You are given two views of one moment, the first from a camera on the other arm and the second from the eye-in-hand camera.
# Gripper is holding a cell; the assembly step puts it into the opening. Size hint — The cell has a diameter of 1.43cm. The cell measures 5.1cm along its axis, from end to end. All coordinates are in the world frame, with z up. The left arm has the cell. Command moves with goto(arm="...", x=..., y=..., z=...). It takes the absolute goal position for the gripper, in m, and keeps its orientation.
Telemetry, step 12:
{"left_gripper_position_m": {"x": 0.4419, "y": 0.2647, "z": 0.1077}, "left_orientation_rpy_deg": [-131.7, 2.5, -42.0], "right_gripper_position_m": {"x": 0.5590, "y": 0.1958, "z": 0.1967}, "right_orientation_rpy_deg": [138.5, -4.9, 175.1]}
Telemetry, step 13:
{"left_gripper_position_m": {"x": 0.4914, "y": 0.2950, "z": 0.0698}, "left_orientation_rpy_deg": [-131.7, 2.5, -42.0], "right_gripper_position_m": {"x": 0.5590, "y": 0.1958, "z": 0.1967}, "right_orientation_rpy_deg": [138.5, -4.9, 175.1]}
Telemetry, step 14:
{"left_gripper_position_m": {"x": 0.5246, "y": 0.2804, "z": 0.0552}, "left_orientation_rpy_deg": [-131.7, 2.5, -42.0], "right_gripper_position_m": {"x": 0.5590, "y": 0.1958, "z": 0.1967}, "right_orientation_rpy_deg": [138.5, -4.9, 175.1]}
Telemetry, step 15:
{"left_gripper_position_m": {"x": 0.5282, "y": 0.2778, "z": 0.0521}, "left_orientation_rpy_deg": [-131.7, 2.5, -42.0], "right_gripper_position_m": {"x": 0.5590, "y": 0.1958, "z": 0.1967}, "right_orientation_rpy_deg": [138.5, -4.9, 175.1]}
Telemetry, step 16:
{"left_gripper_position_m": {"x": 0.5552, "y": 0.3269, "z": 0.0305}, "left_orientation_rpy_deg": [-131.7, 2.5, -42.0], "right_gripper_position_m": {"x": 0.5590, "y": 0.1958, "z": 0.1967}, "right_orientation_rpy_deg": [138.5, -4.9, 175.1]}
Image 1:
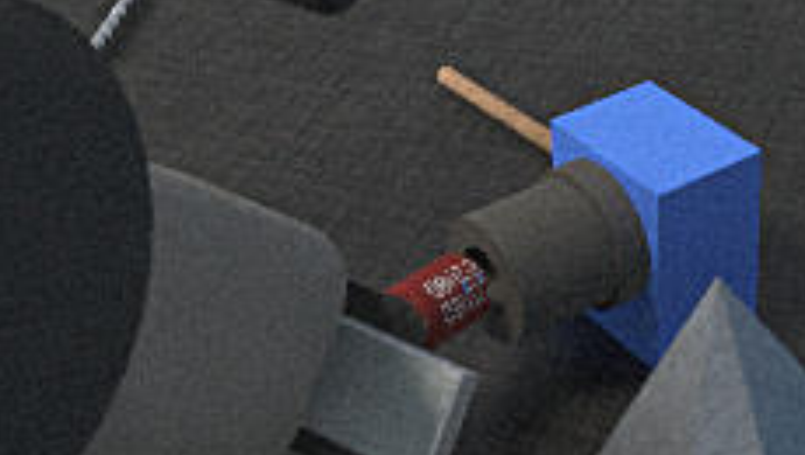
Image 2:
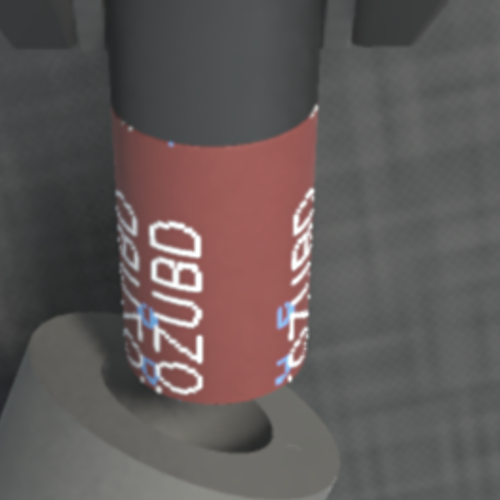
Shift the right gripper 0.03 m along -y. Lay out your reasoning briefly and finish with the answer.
Now at {"x": 0.5590, "y": 0.1958, "z": 0.1967}
Move by {"x": 0.0000, "y": -0.0300, "z": 0.0000}
x: 0.5590 + 0.0000 = 0.5590
y: 0.1958 - 0.0300 = 0.1658
z: 0.1967 + 0.0000 = 0.1967
Answer: goto(arm="right", x=0.5590, y=0.1658, z=0.1967)
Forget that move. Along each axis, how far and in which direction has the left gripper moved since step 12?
{"x": 0.1133, "y": 0.0622, "z": -0.0772}
